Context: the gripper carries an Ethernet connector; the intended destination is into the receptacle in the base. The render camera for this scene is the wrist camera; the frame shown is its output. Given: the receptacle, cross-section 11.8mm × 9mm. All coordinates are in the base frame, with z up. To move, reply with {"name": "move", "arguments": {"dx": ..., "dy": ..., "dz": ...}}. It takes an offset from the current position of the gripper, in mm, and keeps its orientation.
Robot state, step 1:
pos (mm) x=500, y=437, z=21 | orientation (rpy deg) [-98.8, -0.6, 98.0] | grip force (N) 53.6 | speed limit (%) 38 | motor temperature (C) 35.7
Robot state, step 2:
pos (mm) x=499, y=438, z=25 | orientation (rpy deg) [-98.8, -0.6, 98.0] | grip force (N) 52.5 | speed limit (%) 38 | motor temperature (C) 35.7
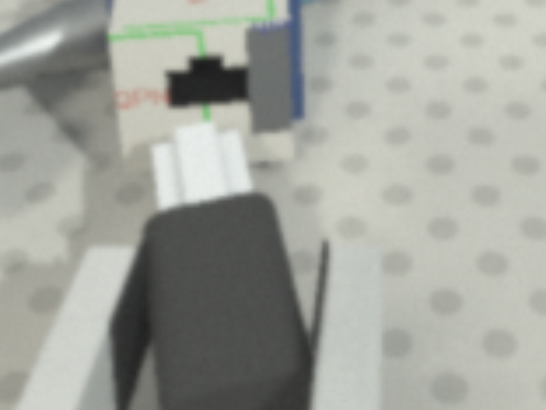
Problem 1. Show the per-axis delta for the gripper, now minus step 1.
x=-1, y=1, z=4
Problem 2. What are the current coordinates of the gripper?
x=499, y=438, z=25
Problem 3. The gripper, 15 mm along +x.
{"name": "move", "arguments": {"dx": 15, "dy": 0, "dz": 0}}
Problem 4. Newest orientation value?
[-98.8, -0.6, 98.0]
